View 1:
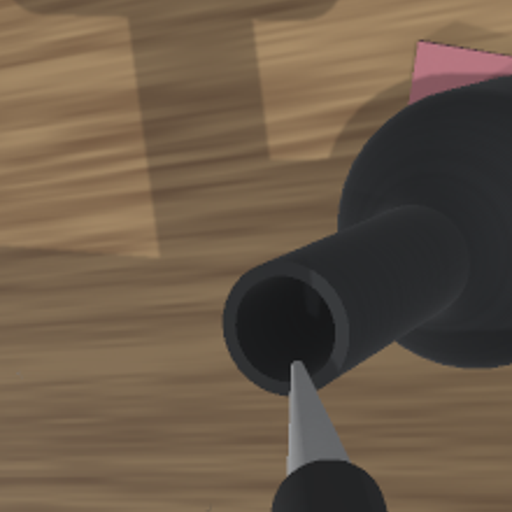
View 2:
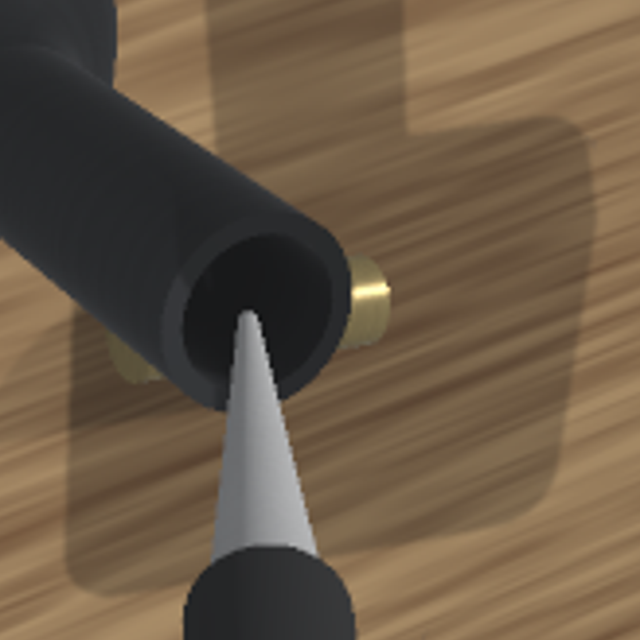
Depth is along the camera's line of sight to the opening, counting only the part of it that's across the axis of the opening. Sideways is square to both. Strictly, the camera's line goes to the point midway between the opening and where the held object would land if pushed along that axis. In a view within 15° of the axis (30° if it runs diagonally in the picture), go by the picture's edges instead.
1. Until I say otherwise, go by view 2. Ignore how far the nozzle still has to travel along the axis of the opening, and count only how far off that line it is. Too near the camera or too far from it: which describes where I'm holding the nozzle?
Too near the camera.
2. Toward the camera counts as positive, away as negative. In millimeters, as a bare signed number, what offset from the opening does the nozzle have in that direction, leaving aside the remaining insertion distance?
6
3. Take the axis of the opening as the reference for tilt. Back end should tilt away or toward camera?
away
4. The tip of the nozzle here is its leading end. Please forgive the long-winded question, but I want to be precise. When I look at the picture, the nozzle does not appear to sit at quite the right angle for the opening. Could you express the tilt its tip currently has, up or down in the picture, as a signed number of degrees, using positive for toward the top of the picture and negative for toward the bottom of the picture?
+16°
